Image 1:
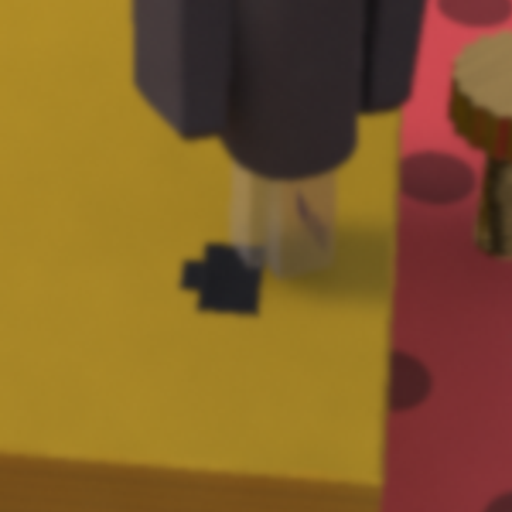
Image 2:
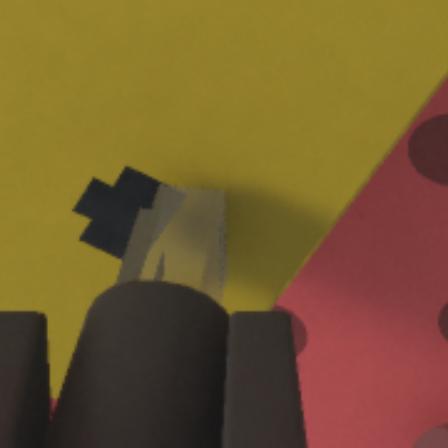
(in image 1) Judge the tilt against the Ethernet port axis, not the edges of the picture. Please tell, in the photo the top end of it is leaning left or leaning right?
left
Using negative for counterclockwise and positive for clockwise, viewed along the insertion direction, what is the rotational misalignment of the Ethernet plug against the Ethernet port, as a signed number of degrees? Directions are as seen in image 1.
-29°
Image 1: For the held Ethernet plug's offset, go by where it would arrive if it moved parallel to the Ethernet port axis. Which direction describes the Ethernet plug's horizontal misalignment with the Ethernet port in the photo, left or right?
Right
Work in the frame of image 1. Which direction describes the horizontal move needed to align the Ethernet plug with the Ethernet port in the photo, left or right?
Left
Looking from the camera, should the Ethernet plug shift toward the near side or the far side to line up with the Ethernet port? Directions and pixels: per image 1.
Near side
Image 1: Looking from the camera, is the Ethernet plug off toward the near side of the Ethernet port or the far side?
Far side
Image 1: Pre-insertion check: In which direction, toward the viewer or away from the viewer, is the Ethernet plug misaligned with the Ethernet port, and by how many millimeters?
Away from the viewer, 4 mm
